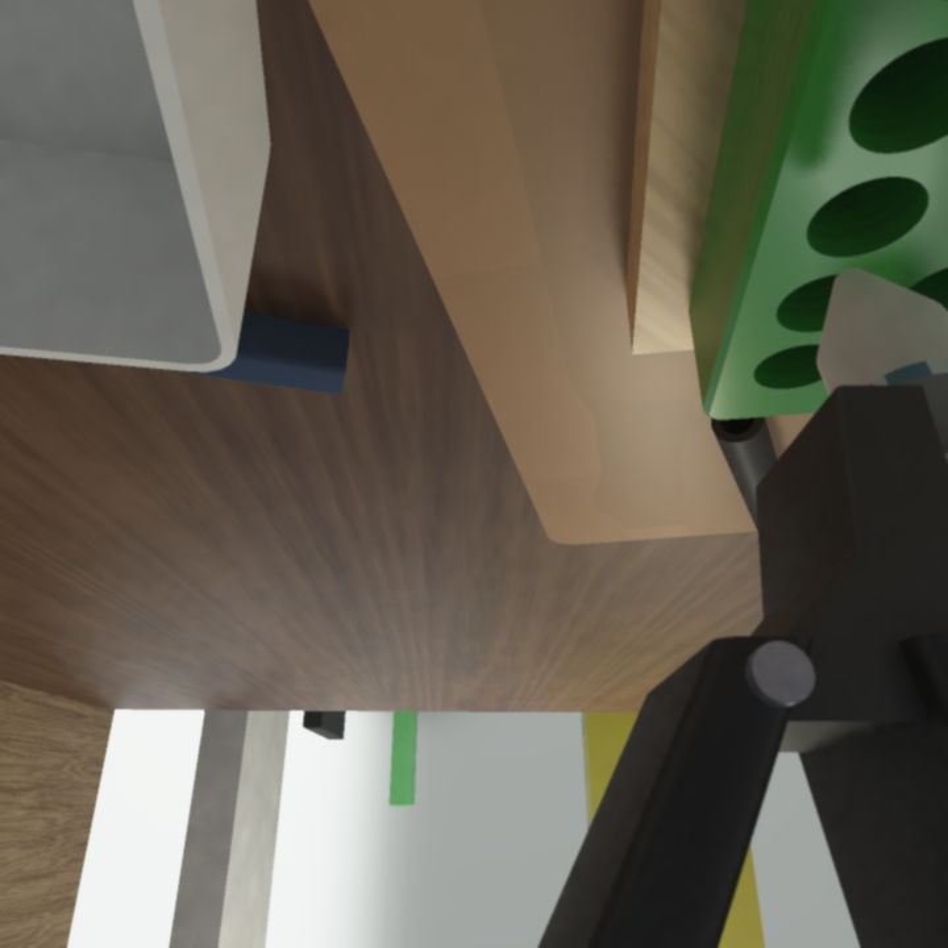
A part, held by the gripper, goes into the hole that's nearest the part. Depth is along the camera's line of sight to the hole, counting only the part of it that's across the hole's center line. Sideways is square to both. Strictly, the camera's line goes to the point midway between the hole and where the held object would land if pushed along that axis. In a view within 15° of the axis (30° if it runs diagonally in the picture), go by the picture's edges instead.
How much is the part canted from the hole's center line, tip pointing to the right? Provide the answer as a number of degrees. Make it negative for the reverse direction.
-7.0
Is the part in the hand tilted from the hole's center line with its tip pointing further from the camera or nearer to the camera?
further
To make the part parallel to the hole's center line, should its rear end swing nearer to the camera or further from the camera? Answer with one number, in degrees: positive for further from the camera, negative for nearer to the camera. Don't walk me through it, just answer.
13.2
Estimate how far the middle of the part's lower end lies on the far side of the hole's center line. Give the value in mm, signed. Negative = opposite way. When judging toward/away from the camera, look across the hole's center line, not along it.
-3.1
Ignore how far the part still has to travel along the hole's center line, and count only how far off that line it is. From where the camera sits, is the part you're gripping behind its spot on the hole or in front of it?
In front
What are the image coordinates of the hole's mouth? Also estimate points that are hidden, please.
(865,219)
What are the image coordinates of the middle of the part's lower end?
(849,279)
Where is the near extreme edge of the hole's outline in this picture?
(856,184)
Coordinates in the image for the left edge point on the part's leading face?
(834,285)
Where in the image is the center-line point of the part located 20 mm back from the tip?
(899,380)
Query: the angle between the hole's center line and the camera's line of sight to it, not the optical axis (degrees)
51.8°
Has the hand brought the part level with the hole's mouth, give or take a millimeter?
no
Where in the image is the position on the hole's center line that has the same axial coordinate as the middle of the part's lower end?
(883,281)
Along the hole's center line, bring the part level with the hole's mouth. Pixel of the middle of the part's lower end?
(832,217)
